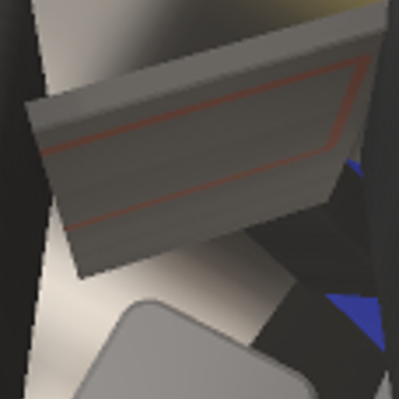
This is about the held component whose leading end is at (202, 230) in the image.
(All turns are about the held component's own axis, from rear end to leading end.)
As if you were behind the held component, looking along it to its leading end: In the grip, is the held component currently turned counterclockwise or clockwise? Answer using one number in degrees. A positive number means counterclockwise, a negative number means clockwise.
20
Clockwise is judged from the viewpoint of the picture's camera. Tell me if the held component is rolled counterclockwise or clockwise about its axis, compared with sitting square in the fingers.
Counterclockwise
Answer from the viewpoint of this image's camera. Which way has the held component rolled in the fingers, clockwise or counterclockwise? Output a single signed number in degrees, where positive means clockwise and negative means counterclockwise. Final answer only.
-20
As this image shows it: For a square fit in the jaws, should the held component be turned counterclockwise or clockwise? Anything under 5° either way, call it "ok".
Clockwise
